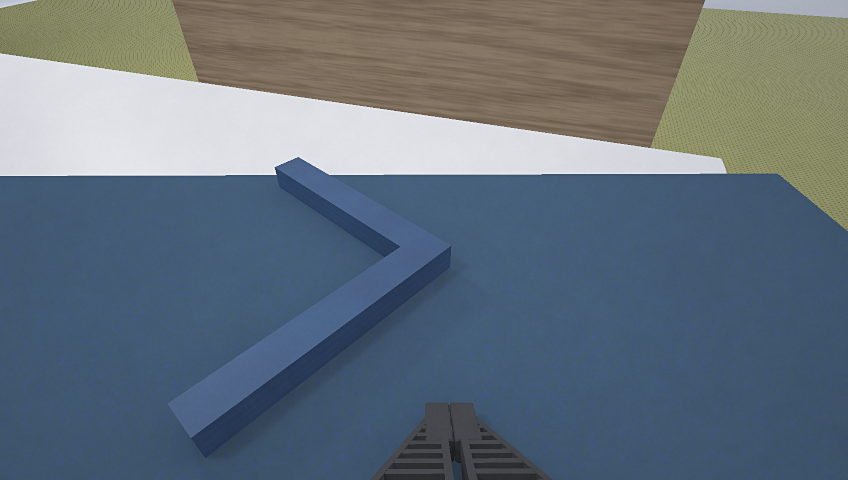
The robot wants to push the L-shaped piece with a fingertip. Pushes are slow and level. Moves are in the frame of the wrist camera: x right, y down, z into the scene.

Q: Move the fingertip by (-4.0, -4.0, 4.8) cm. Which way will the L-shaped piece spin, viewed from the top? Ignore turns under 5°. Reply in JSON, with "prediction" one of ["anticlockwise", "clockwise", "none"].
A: {"prediction": "none"}

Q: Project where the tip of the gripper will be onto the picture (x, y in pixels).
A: (359, 287)

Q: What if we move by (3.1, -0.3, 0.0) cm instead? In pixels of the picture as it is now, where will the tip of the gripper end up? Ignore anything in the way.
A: (534, 405)

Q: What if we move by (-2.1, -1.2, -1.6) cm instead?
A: (387, 395)

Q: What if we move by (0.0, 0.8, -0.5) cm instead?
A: (449, 440)

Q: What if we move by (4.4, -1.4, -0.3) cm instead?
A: (570, 376)
